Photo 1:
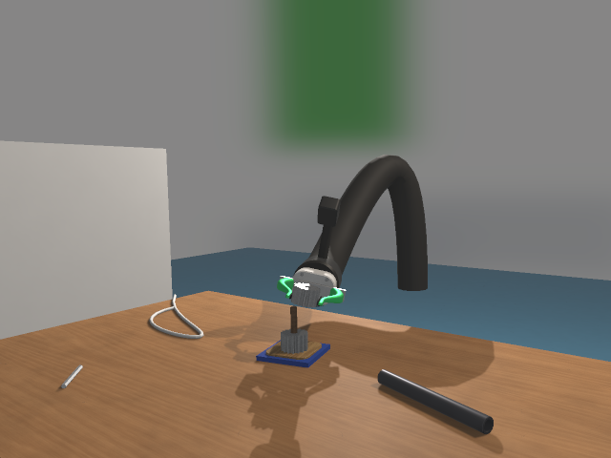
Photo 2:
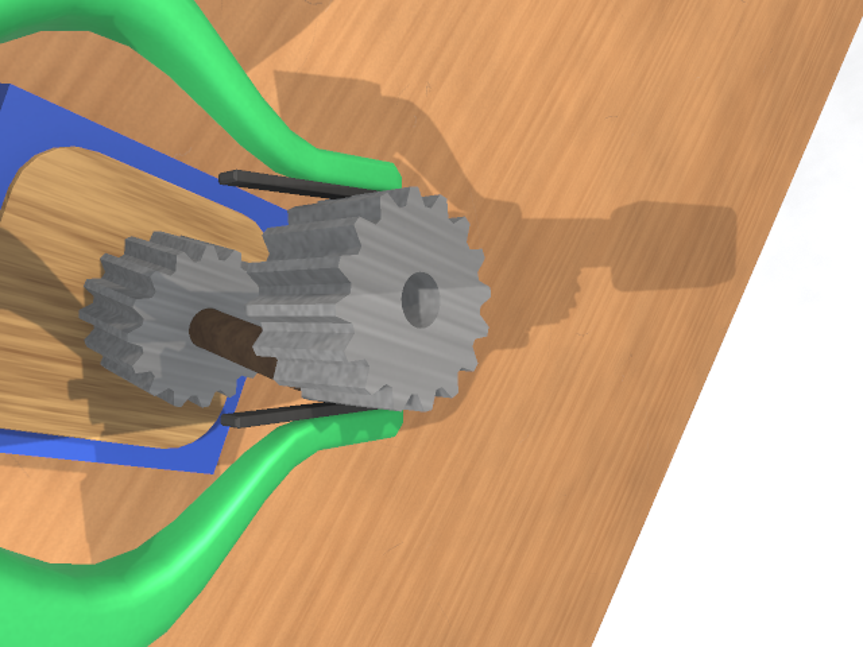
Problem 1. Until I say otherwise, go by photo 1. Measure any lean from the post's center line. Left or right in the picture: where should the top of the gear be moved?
Left
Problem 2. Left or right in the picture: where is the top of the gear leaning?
Right
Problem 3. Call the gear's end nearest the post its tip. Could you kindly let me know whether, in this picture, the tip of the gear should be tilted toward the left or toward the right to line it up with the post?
The tip should be tilted toward the right.
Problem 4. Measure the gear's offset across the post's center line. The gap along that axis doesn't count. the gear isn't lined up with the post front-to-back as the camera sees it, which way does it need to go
back, away from the camera
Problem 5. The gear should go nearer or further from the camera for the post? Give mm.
Further, 2 mm.
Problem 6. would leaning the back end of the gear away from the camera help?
yes
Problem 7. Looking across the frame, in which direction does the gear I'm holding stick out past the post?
To the right.
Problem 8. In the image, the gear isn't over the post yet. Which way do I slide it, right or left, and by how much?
Left, 13 mm
